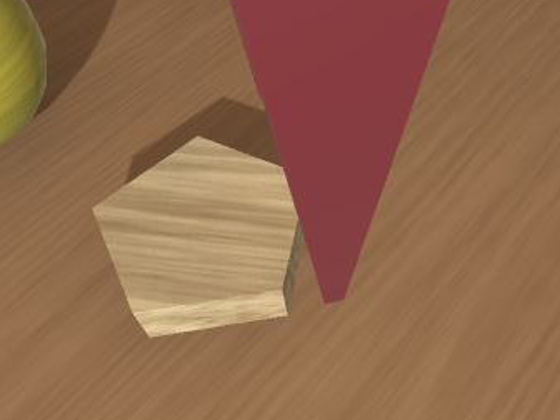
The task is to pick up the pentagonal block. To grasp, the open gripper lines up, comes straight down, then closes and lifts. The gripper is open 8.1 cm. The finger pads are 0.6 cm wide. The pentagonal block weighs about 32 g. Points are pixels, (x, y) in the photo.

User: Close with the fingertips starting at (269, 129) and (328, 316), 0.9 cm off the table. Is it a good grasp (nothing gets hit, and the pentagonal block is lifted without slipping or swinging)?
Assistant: No.
